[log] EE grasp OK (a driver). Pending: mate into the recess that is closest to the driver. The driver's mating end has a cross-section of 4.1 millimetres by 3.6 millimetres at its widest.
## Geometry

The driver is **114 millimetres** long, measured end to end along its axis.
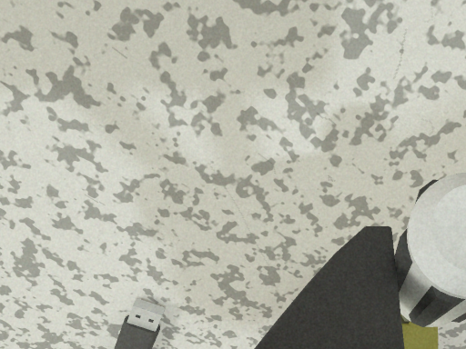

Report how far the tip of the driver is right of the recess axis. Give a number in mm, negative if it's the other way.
0.0
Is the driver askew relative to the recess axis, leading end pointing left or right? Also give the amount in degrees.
0°
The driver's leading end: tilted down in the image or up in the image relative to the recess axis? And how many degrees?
0°
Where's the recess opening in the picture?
(405, 318)
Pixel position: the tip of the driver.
(407, 316)
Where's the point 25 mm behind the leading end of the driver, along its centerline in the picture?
(414, 307)
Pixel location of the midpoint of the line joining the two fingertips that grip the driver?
(440, 260)
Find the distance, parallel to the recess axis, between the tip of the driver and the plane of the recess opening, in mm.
Hard to tell from nearly end-on: about 0 to 10 mm. A side view would settle it.
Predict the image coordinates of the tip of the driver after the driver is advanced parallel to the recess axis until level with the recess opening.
(405, 318)
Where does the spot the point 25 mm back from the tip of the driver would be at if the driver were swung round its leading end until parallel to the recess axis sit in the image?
(414, 307)
